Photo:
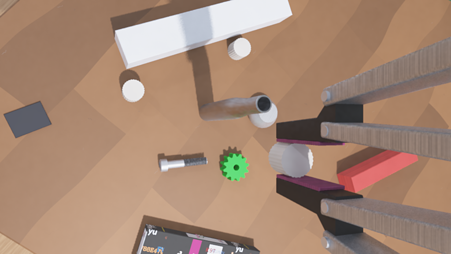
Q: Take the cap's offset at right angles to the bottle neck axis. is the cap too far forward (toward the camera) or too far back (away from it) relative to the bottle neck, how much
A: too far back, 2.3 mm

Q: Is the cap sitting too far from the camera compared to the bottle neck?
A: Yes

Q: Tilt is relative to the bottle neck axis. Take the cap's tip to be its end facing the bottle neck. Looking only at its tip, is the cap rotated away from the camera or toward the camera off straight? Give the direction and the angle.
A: Away from the camera, 6°

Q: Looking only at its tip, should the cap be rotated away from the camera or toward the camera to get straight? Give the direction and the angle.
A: Toward the camera, 6°

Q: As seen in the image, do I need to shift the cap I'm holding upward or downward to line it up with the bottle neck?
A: upward

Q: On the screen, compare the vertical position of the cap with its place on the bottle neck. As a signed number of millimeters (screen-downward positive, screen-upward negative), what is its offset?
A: +33.5 mm
